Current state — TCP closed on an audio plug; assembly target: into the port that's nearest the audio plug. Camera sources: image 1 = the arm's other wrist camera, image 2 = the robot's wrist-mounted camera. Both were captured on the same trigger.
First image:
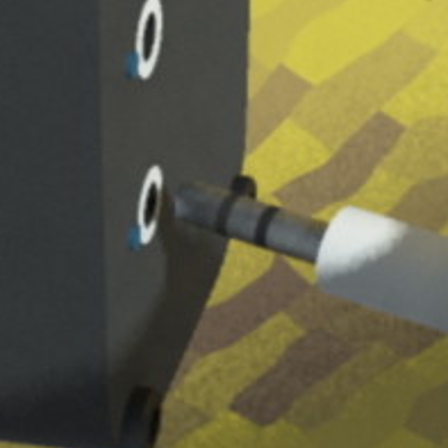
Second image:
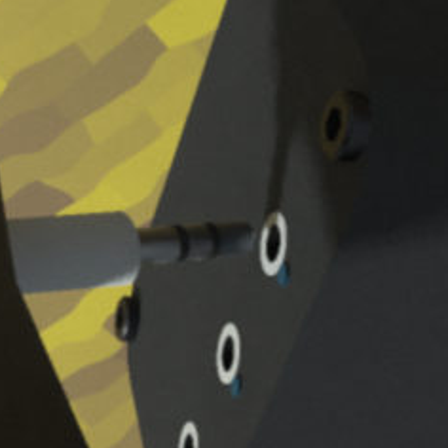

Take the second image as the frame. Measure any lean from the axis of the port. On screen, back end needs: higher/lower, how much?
Higher, 10.7°
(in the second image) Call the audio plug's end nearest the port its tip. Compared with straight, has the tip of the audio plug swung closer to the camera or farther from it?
farther
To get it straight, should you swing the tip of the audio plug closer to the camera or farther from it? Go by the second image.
closer
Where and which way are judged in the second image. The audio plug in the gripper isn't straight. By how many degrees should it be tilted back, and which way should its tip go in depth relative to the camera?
14.3°, tip toward the camera
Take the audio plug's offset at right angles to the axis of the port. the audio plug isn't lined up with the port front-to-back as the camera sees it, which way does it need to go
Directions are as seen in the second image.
forward, toward the camera
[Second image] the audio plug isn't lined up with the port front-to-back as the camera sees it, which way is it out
back, away from the camera
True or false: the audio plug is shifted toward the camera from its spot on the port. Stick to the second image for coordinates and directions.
False
